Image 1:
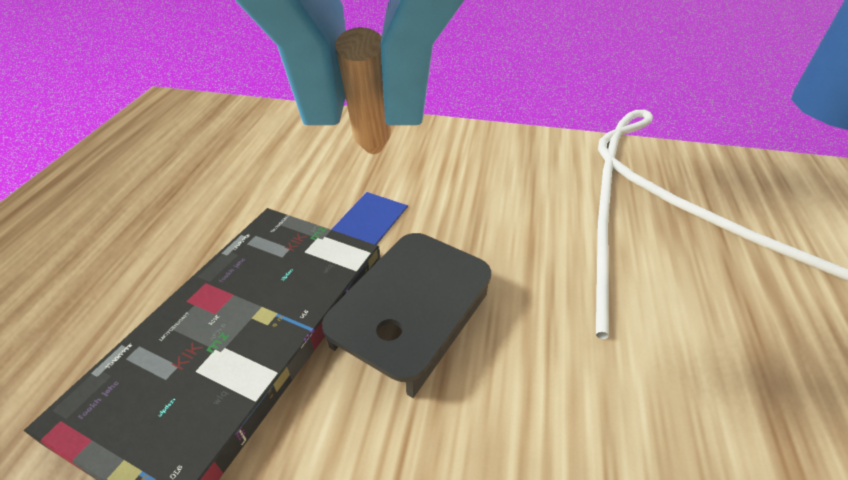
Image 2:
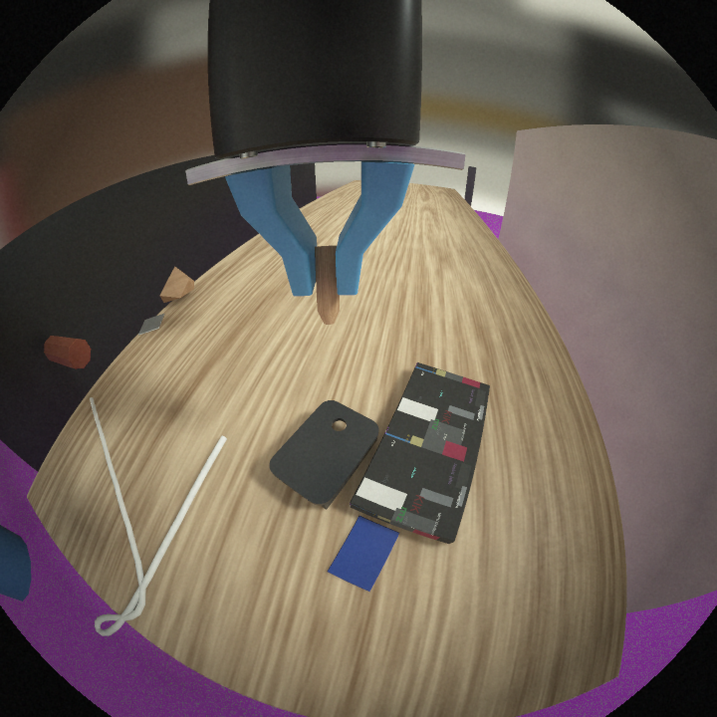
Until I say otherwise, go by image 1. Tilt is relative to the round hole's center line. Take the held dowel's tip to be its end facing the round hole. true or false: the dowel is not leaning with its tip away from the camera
false
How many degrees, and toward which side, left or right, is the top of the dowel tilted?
2 degrees, left
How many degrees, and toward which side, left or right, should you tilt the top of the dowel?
2 degrees, right
